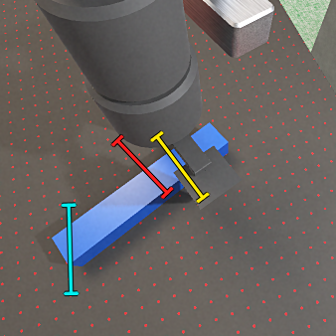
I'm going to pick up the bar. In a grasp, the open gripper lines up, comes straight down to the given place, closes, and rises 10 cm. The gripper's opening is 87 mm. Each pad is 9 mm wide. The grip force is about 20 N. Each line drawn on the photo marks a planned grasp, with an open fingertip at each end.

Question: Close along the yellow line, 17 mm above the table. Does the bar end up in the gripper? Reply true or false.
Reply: true
